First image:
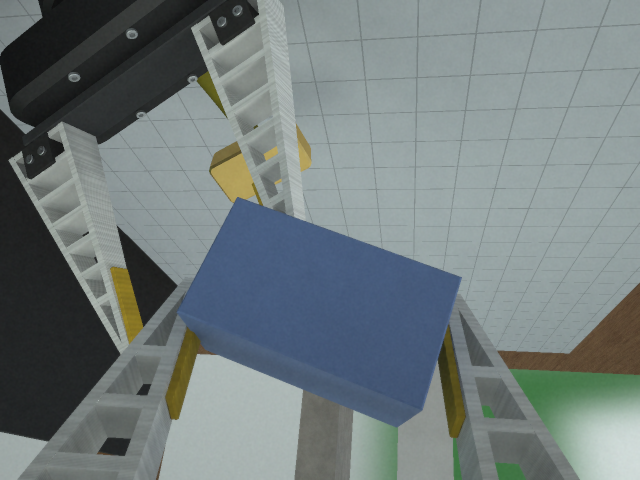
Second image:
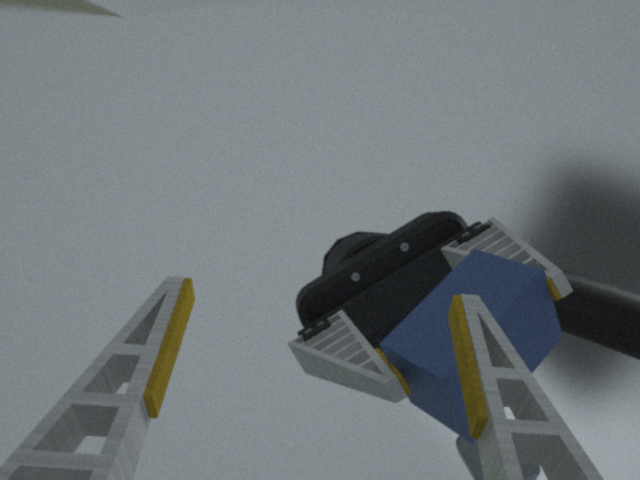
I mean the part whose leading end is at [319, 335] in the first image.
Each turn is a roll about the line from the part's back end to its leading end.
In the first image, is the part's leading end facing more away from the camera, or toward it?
Away
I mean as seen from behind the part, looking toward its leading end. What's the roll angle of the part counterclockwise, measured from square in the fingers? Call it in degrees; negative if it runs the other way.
-18.0
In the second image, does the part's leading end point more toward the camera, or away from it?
Toward
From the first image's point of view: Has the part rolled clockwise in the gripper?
Yes
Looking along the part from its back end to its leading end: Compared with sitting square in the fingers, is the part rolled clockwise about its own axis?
Yes
